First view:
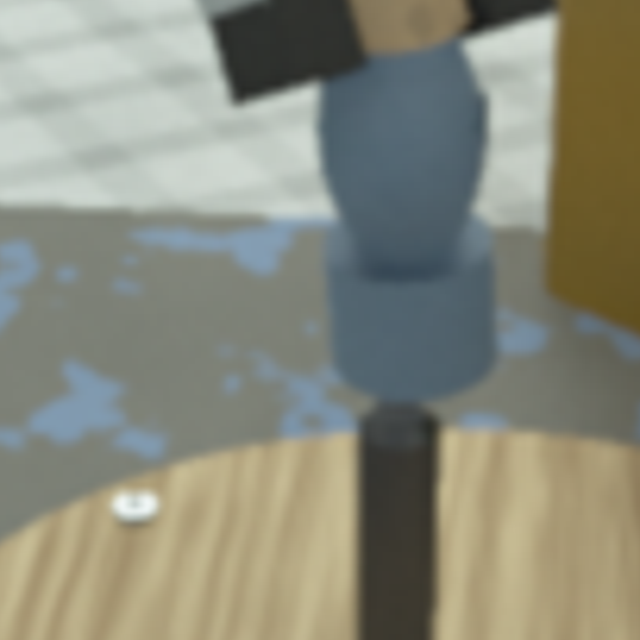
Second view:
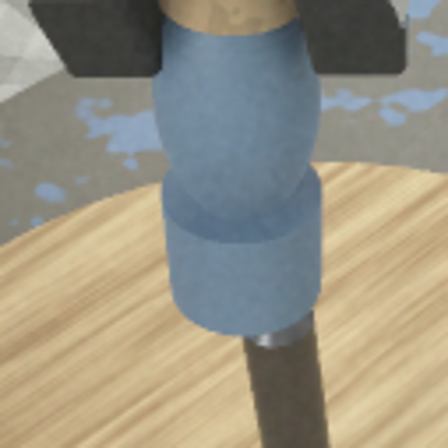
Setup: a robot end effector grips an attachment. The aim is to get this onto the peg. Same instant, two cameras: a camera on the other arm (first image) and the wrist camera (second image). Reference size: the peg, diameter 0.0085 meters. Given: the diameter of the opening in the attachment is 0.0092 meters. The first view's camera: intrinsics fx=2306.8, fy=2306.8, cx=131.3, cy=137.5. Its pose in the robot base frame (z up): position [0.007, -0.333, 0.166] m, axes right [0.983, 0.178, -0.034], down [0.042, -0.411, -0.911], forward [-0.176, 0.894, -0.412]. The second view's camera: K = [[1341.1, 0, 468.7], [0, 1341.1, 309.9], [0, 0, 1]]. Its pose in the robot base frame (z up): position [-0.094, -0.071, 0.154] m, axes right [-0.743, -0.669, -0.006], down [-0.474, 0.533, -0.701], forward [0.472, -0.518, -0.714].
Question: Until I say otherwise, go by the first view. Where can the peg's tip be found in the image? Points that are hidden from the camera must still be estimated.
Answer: (399, 412)
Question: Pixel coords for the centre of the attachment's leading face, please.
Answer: (414, 358)
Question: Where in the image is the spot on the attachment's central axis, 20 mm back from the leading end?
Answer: (403, 181)
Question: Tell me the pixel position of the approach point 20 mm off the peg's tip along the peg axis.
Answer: (401, 232)
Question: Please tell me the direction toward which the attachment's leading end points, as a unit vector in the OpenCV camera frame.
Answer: [0.11, 0.89, 0.45]
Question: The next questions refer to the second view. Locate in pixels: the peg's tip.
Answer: (275, 310)
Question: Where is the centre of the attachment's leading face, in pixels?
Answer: (246, 284)
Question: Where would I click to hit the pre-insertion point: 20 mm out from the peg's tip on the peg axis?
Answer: (253, 173)
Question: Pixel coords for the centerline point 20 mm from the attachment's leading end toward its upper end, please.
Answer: (239, 140)
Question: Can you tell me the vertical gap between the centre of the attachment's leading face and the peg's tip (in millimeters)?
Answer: 5
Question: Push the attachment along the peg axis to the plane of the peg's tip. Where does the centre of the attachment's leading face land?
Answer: (252, 315)
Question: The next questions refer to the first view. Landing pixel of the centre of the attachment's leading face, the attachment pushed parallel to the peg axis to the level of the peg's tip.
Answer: (413, 401)
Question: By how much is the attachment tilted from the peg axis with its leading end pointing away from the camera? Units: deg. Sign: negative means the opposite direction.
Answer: 3
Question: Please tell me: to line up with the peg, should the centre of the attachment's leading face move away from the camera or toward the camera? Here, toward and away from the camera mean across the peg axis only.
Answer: Toward
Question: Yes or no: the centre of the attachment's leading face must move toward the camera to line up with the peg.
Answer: Yes
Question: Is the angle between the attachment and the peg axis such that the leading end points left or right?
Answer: Right
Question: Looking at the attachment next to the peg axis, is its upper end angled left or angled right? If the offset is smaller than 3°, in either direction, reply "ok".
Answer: Left
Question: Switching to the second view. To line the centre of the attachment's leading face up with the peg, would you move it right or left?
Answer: Right
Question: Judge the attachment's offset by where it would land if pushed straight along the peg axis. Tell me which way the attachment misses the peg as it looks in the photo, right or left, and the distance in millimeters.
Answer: Left, 3 millimeters
